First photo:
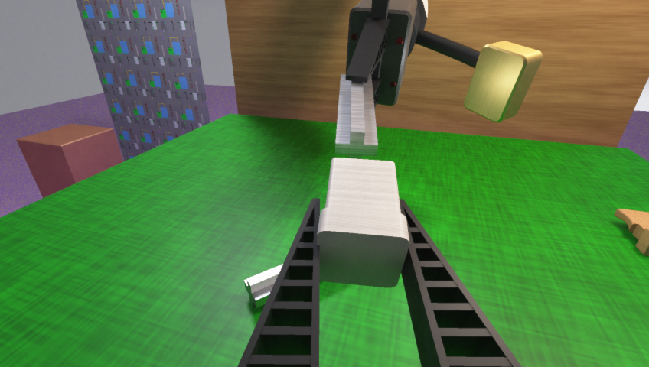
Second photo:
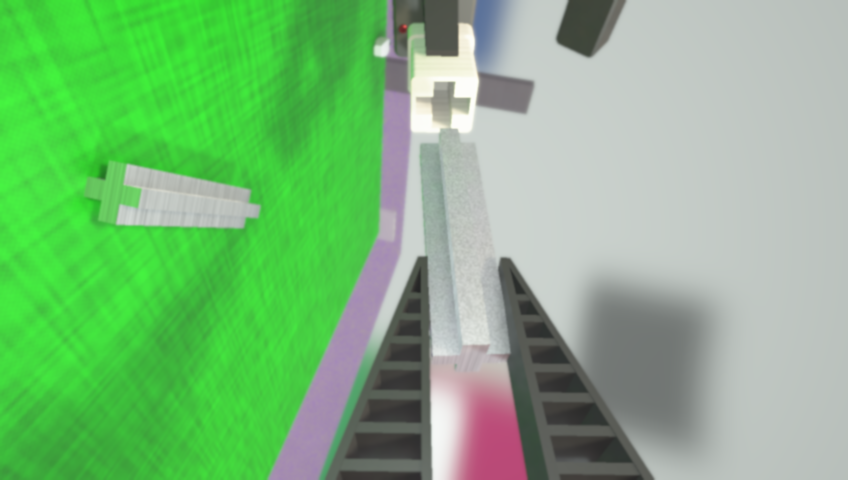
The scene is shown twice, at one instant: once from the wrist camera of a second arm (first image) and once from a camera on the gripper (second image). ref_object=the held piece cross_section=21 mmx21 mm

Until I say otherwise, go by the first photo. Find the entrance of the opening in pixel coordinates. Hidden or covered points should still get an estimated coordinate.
[360, 183]

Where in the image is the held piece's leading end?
[356, 149]

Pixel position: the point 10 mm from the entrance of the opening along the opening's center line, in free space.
[360, 169]

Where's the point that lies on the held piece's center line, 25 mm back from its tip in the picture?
[355, 123]

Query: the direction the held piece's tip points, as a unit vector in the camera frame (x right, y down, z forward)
[-0.09, 0.67, -0.74]

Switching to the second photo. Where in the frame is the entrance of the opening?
[442, 106]

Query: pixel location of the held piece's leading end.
[446, 149]

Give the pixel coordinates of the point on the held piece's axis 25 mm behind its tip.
[452, 198]

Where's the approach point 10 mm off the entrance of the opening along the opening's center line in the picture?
[444, 120]

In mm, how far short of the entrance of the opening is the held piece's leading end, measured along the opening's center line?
24.9 mm

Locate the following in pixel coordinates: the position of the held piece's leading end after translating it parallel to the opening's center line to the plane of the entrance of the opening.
[443, 111]

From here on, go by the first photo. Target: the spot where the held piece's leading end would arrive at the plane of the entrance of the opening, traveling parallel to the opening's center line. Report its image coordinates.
[355, 182]

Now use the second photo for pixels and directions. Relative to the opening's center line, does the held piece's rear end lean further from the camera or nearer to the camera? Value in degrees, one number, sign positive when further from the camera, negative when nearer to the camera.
2

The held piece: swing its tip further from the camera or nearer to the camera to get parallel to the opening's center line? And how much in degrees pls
2° further

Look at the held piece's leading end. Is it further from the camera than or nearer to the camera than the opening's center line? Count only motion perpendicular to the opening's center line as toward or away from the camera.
further

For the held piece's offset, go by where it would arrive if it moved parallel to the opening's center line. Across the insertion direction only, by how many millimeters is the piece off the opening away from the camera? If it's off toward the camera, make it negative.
+2.4 mm

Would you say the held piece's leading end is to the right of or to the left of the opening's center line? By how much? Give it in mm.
0.1 mm right

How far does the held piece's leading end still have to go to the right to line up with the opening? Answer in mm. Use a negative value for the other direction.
-0.1

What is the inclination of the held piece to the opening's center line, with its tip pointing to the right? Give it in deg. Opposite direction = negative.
-1
